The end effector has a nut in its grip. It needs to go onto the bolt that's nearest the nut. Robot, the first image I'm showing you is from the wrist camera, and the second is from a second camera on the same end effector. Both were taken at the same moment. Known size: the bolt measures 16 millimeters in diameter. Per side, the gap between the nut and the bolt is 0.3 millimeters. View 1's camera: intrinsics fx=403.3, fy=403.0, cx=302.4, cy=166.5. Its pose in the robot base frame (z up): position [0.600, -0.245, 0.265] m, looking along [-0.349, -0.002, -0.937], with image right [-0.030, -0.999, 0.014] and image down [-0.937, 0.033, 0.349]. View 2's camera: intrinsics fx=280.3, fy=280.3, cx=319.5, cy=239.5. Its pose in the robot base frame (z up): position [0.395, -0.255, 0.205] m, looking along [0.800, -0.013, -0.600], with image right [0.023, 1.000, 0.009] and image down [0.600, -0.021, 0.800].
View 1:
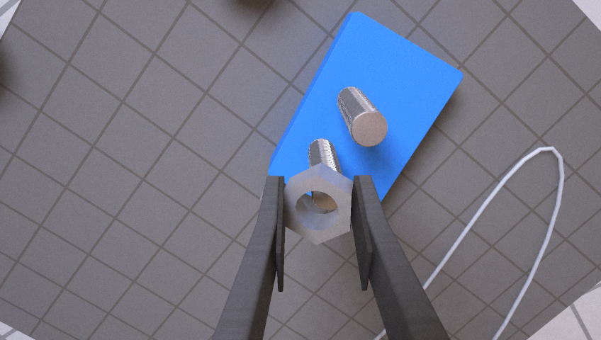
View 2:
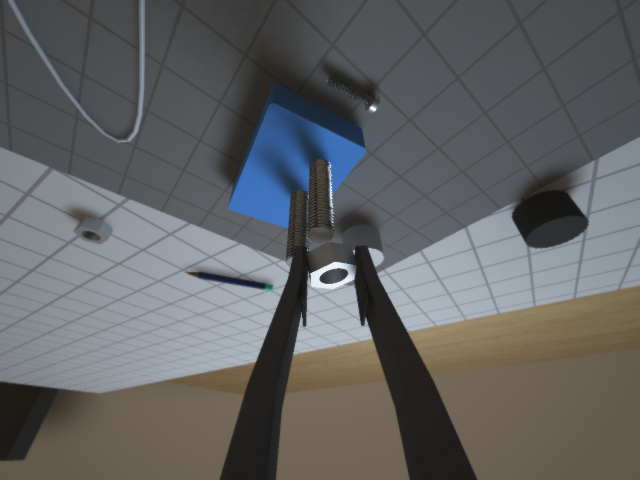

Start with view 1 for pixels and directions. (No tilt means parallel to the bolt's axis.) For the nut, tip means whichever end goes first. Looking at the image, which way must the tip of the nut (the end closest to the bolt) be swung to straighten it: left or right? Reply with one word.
left
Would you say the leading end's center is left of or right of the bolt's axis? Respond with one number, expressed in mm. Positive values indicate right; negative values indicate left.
-3
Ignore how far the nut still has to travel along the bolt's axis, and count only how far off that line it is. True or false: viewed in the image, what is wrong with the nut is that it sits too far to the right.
False
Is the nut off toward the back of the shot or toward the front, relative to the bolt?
Toward the front
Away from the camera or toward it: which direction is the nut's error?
Toward the camera.
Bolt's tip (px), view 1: x=329, y=195
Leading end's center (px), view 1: x=321, y=195
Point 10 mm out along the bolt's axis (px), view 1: x=331, y=205
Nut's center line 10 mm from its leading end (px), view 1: x=317, y=206
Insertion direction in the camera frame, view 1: [-0.01, -0.35, 0.94]
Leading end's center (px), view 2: x=328, y=256
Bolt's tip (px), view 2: x=321, y=236
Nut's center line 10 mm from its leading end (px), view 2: x=332, y=270
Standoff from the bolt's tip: 11 mm
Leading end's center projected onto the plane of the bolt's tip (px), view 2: x=328, y=240
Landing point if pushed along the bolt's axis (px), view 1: x=319, y=185
